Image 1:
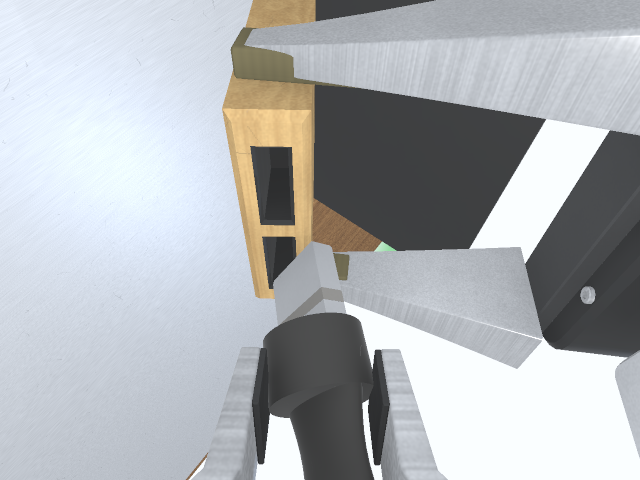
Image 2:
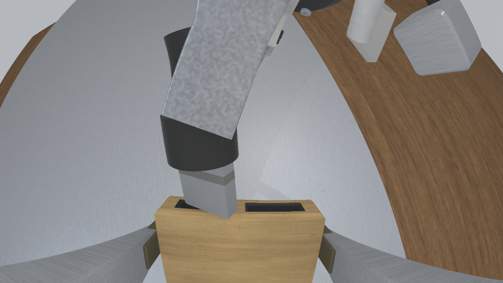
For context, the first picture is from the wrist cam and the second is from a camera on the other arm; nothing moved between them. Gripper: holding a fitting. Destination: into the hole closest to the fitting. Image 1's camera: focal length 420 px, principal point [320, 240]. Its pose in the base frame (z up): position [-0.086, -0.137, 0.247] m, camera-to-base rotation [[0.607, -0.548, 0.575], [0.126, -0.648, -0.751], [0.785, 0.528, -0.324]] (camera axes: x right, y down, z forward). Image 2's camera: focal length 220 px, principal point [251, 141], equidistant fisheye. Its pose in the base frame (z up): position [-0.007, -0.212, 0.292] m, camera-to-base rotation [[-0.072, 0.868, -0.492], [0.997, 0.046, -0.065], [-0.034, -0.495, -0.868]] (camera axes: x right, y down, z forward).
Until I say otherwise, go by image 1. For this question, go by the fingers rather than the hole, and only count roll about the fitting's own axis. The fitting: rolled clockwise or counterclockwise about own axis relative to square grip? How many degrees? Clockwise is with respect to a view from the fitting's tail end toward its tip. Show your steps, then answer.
Across its tip, its midline runs from [291, 262] to [309, 265]
Square in the fingers, that would run from [290, 265] to [310, 262]
So it's rolled about 32° clockwise
So: clockwise, 32°
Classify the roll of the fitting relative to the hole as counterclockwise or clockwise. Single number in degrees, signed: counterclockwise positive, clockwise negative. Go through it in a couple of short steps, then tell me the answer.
Across its tip, its midline runs from [291, 262] to [309, 265]
Matched to the hole, that would run from [290, 265] to [310, 262]
So it's rolled about 32° clockwise
So: -32
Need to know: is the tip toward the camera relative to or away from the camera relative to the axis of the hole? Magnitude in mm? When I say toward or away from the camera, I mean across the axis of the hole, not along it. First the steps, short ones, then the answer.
Image 1: tip at [300, 263], hole at [281, 264]
Image 2: tip at [210, 207], hole at [205, 205]
Let g be the gap along the axis, d the offset away from image 1's camera, and s the offset to the right in image 1
s ≈ 5.5 mm
In image 1 it looks -0.7 mm out along the axis: 0.8 g + 0.6 d - 0.02 s = -0.7
In image 2 it looks 2.0 mm across the axis (right is positive): -0.97 d - 0.24 s = 2.0
Solving: g = 1.8 mm, d = -3.4 mm
So: toward, 3.4 mm
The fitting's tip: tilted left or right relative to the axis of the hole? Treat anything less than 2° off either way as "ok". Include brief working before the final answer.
Tip at [300, 263]
50 mm back along its center line: [332, 456]
If it were straight, that would be at [291, 455]
The difference has a component of 42.1 px right
At about 4.7 px/mm, that's 42.1 / 4.7 = 9.0 mm
Its tail end leans asin(9.0 / 50) = 10° that way, so its tip points left
So: left
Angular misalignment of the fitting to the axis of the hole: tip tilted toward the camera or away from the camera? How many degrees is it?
toward, 5°
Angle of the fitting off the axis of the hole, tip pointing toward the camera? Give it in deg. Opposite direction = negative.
5
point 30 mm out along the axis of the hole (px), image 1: [273, 361]
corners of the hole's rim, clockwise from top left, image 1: [266, 238], [292, 239], [294, 287], [271, 287]
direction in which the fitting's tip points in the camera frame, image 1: [-0.17, -0.80, 0.57]
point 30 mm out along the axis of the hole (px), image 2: [204, 135]
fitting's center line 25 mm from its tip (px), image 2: [201, 148]
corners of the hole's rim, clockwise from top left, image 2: [181, 200], [232, 203], [231, 210], [177, 206]
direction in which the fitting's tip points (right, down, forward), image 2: [0.05, 0.95, 0.31]
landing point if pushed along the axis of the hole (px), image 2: [210, 211]
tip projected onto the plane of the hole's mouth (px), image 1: [300, 258]
